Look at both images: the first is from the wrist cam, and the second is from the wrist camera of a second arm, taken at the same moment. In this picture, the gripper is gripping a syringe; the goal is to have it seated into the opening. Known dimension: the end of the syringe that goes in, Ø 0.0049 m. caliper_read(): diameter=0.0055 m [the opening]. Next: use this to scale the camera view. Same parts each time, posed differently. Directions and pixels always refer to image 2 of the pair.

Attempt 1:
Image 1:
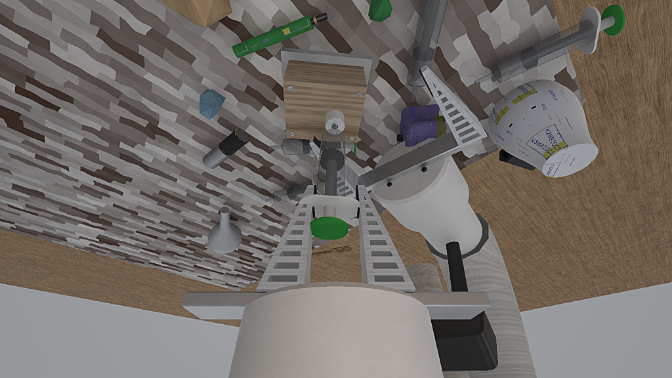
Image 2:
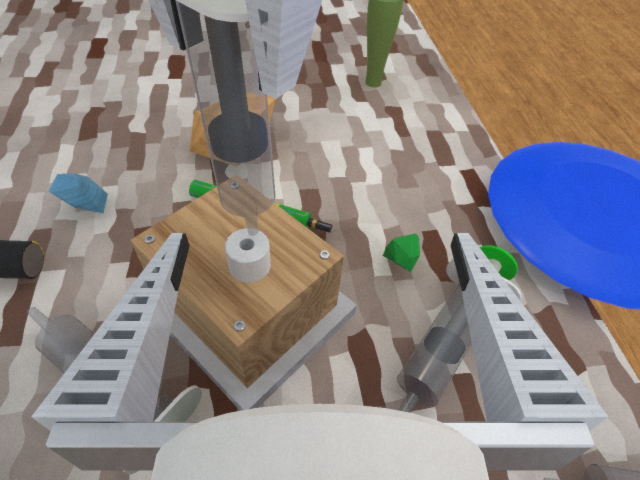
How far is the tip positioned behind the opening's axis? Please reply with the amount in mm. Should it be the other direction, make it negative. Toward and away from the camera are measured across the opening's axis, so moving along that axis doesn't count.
3.2
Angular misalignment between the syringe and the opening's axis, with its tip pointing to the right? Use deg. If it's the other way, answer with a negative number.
1
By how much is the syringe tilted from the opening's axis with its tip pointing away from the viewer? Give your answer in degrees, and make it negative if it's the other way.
-1
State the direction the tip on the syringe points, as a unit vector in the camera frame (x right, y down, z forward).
[-0.02, 0.63, 0.77]

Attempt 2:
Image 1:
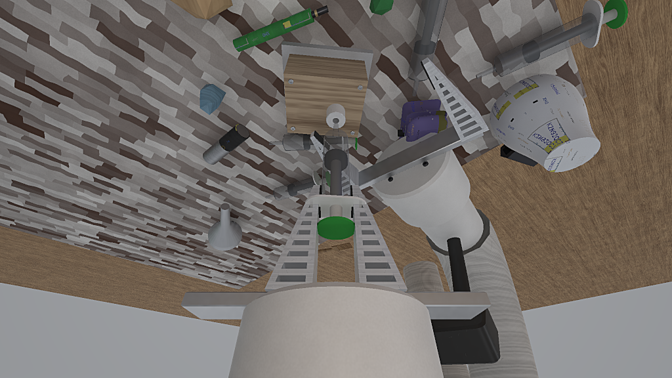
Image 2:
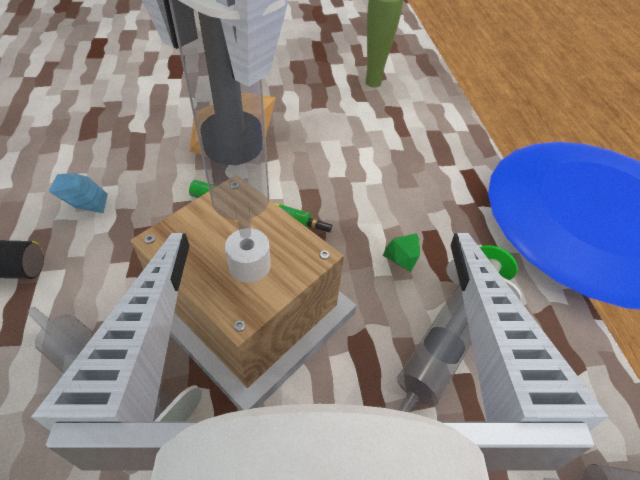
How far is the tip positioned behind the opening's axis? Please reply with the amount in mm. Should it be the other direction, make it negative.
-0.1
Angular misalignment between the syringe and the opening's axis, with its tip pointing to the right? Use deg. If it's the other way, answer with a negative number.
0
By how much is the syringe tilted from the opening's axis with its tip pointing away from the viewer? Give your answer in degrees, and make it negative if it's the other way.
0
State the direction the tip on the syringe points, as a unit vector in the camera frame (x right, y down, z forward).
[-0.04, 0.62, 0.78]

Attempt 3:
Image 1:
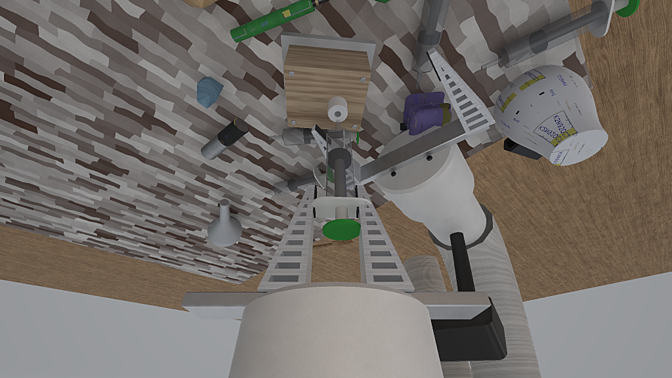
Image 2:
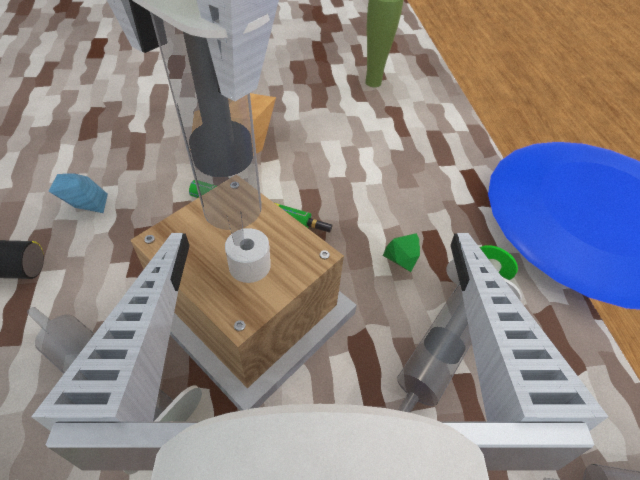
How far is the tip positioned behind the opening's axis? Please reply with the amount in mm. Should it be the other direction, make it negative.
-2.4
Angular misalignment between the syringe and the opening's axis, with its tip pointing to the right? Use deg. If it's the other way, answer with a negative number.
1
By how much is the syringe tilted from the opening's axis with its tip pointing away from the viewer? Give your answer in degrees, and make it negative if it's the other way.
1
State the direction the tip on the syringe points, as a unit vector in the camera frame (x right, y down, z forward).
[-0.04, 0.60, 0.80]
